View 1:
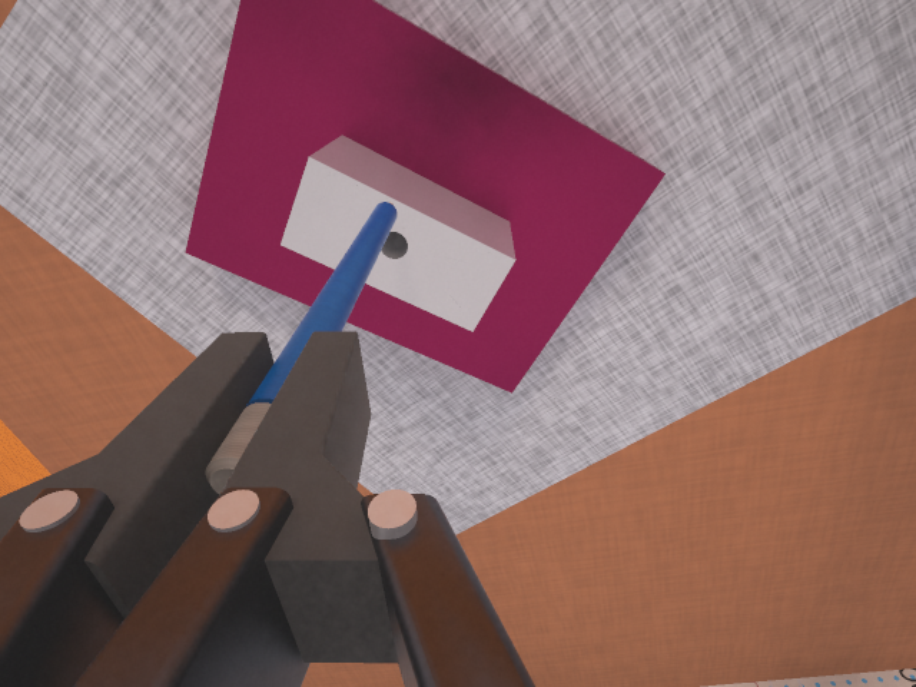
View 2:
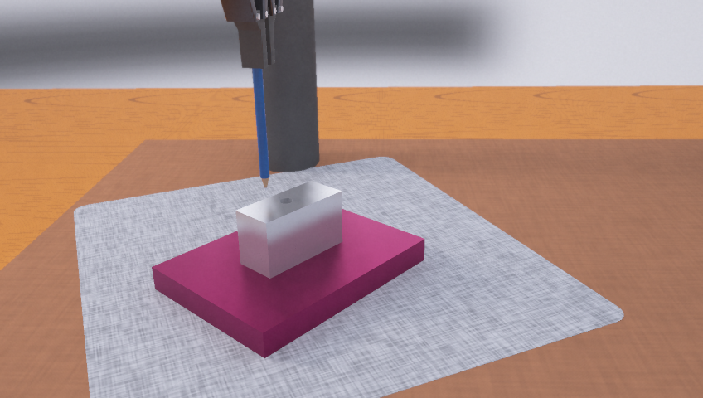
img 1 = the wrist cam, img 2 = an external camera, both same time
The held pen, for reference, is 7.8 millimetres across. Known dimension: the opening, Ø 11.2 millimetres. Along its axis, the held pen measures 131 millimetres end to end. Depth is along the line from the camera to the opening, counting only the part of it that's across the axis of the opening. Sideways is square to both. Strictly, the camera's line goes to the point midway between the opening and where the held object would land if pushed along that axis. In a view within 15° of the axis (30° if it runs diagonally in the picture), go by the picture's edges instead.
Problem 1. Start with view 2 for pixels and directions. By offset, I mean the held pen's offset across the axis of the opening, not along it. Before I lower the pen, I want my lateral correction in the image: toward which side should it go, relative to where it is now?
The right.

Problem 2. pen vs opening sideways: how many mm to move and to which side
16.1 mm, right

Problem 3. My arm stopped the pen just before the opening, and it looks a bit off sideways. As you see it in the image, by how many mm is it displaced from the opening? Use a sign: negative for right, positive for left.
+16.1 mm

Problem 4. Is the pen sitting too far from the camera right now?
Yes

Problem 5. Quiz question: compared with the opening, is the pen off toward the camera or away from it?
Away from it

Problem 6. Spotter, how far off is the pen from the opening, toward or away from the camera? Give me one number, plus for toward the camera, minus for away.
-8.7 mm
